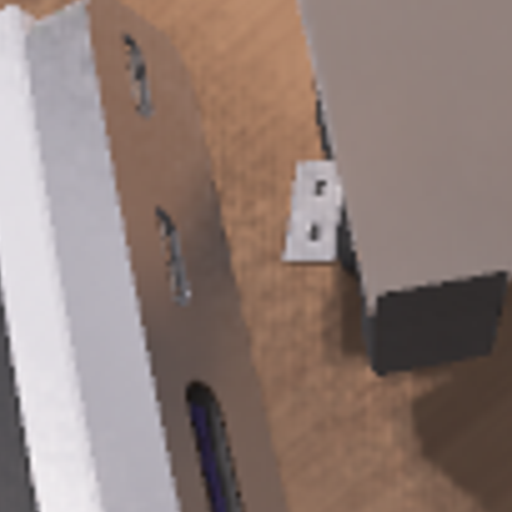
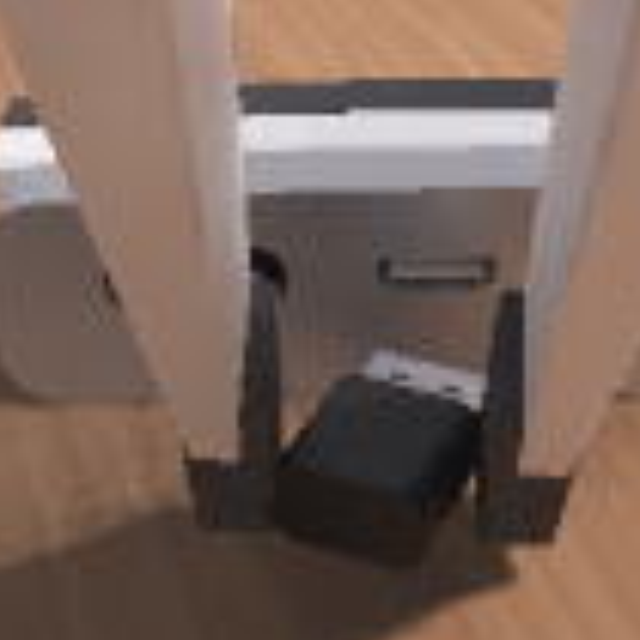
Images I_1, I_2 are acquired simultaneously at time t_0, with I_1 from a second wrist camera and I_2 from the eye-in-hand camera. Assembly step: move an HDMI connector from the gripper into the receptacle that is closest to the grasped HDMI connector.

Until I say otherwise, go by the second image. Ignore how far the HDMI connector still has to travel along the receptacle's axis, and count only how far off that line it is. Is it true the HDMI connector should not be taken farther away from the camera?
Yes

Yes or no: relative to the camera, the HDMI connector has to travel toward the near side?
Yes

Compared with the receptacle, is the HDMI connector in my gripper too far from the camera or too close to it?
It's too far from the camera.

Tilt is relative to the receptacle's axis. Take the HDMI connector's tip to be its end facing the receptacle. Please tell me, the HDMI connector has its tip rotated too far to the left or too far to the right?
Too far to the right.

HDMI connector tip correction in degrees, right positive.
-20.0

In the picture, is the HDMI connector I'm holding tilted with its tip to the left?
No
